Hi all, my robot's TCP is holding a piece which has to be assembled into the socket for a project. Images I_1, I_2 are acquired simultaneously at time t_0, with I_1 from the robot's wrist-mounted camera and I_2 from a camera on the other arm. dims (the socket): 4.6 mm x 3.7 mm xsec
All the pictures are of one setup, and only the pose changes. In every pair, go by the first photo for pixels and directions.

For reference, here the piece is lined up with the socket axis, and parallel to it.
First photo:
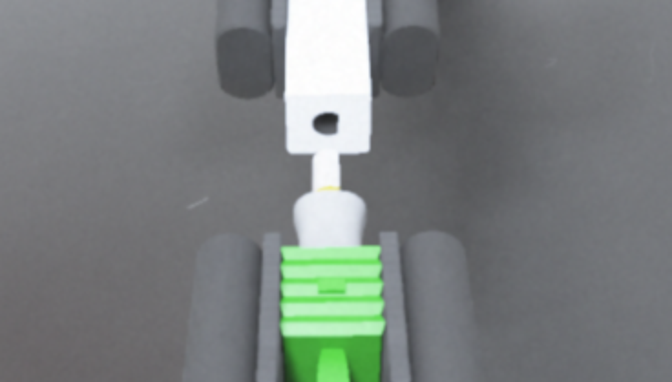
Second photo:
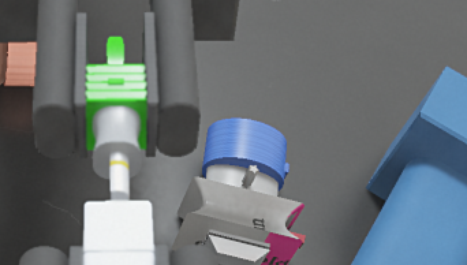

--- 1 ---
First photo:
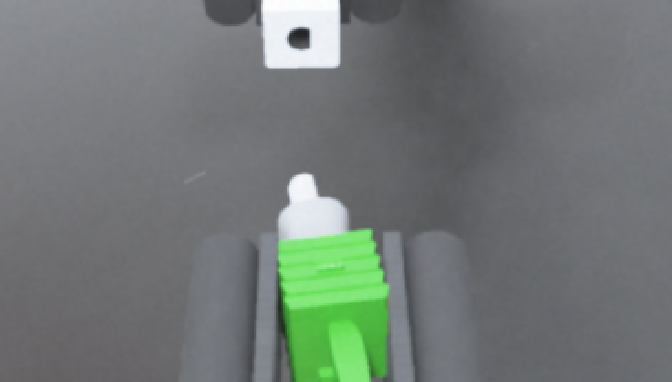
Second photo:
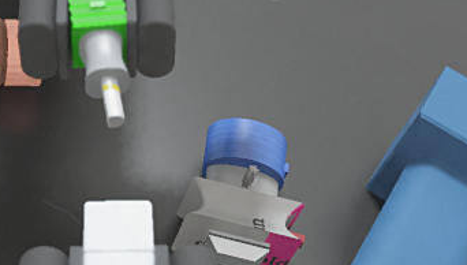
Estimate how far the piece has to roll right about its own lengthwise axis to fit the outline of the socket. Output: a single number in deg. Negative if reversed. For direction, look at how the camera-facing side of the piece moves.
1
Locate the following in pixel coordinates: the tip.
(303, 187)

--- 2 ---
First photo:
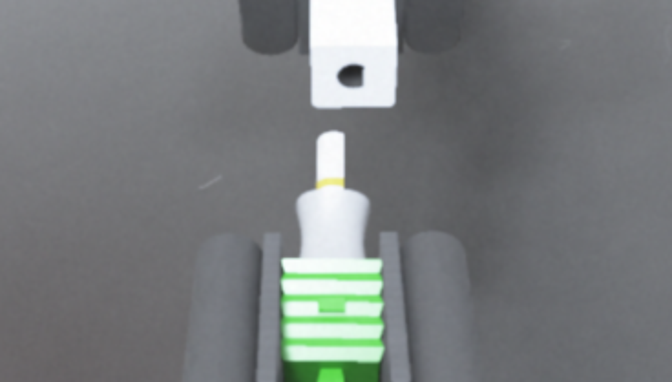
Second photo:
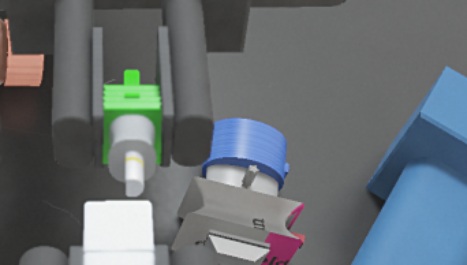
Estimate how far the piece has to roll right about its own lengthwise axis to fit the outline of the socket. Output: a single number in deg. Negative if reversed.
0
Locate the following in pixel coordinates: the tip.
(334, 140)
